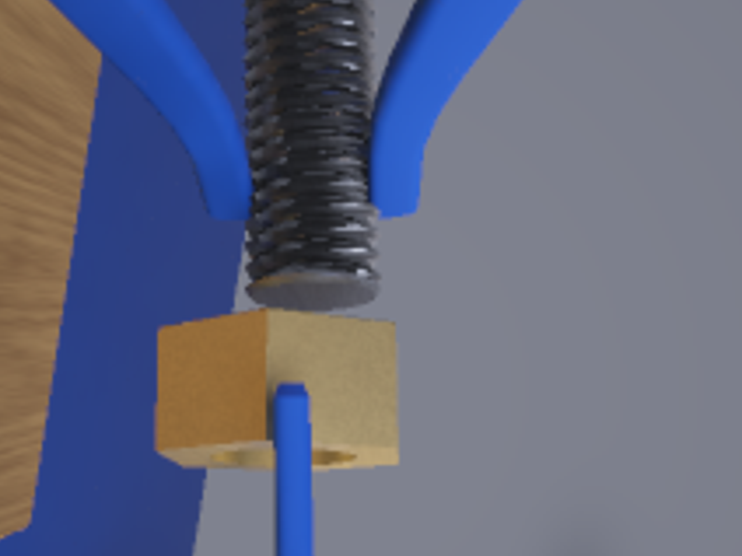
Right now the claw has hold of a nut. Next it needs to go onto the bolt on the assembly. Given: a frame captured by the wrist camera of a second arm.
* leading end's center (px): (283, 339)
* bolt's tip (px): (313, 297)
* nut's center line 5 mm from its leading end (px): (283, 373)
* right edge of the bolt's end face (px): (376, 296)
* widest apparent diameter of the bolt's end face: 126 px
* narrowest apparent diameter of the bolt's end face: 30 px
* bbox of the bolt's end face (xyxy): [250, 281, 375, 311]
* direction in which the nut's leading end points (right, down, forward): [0.00, -0.98, 0.18]
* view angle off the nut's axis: 77°
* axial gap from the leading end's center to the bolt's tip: 6.2 mm
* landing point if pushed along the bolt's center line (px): (283, 297)
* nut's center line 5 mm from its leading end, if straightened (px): (283, 373)
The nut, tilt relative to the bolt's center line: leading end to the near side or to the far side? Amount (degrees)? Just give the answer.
far side, 2°
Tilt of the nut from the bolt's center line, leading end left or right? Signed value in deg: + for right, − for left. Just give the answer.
1
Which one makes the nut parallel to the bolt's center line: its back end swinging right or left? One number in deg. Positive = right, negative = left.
1
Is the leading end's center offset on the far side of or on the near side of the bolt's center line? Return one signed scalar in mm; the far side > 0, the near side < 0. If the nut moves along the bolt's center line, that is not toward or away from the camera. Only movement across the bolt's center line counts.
-0.3
